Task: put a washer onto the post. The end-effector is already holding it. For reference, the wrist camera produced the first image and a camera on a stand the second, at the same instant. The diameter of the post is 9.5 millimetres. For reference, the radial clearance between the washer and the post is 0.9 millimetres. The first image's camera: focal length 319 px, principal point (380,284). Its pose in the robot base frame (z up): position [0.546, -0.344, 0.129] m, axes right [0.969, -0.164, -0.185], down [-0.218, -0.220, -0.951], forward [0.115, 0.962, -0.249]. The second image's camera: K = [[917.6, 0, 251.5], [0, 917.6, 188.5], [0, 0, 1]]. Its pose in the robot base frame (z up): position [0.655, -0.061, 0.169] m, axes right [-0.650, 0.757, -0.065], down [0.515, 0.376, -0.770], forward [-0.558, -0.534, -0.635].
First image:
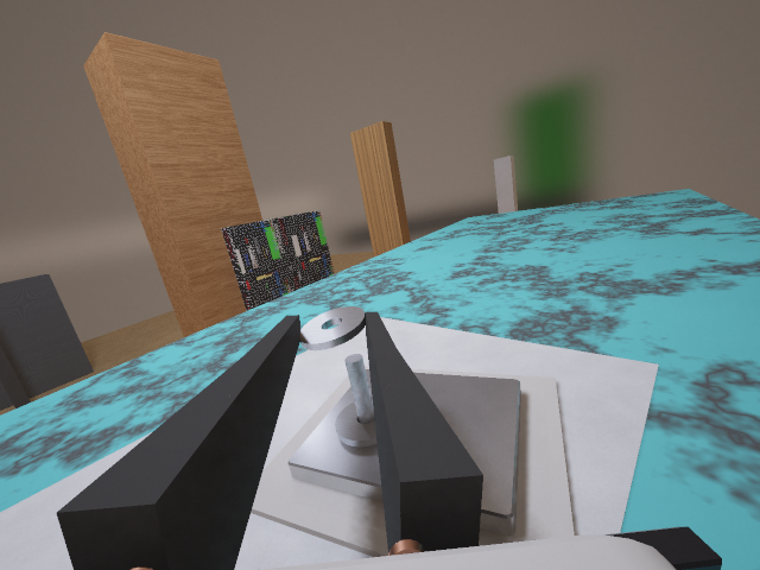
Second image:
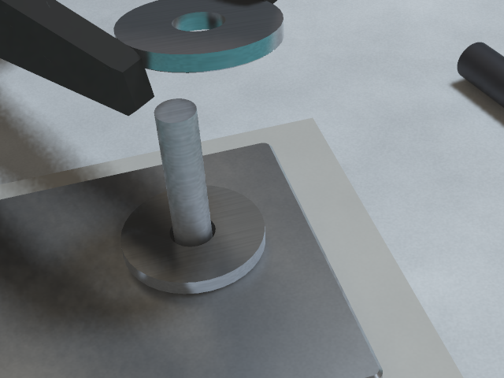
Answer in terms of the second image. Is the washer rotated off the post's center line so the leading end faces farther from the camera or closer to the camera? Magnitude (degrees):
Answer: 9° closer
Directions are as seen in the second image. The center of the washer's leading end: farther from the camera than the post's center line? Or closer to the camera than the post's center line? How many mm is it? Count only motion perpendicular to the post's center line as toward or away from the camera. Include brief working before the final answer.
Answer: The second image: leading end at (200,39), post at (175,110)
The first image: leading end at (334,330), post at (353,358)
Let g be the gap along the axis, d the offset away from the second image's camera, and s the offset to the right in the second image
s ≈ 7.4 mm
In the second image it looks 14.2 mm out along the axis: 0.83 g + 0.56 d - 0.01 s = 14.2
In the first image it looks 16.3 mm out along the axis: 0.9 g - 0.32 d + 0.3 s = 16.3
Solving: g = 16.2 mm, d = 1.5 mm
Answer: 1.5 mm farther
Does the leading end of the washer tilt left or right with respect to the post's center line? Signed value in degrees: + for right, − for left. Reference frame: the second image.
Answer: -2
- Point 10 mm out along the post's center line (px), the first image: (349,340)
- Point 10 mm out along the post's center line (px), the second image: (169,72)
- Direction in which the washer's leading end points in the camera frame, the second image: [0.06, 0.86, 0.51]
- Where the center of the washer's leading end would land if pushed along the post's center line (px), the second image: (207,102)
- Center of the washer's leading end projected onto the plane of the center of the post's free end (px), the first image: (340,358)
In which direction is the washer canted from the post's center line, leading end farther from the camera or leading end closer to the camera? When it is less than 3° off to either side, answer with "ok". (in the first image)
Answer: Farther
